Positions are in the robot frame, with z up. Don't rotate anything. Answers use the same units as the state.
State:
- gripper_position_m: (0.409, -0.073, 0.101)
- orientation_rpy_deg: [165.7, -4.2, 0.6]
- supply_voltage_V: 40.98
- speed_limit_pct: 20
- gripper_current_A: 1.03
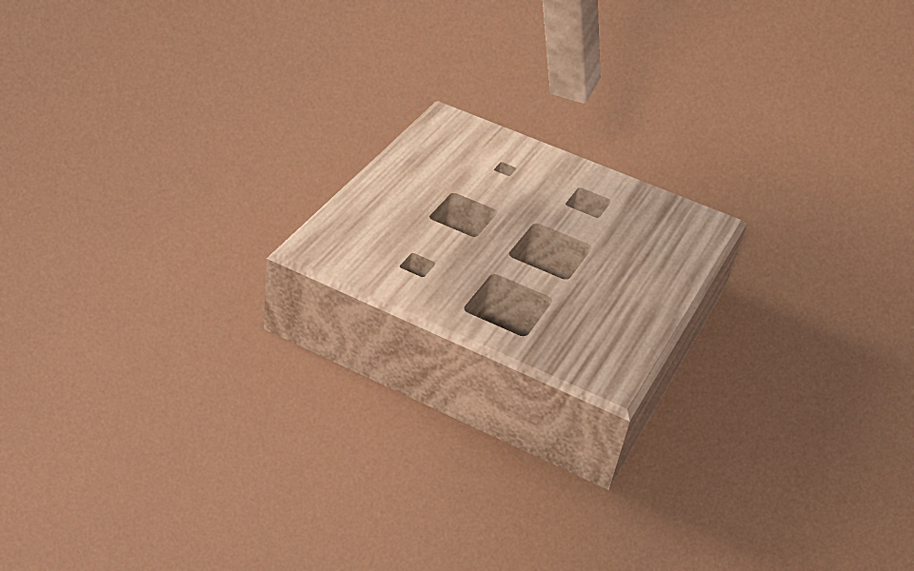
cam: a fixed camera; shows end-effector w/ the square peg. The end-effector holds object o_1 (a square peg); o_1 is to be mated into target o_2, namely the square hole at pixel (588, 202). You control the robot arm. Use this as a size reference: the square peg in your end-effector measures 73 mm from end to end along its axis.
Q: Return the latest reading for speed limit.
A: 20%

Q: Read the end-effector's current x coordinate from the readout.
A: 0.409

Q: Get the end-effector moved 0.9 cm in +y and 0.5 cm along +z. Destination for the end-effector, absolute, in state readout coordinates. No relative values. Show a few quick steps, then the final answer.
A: Now at (0.409, -0.073, 0.101)
Move by (0.000, 0.009, 0.005)
x: 0.409 + 0.000 = 0.409
y: -0.073 + 0.009 = -0.064
z: 0.101 + 0.005 = 0.106
Final answer: (0.409, -0.064, 0.106)
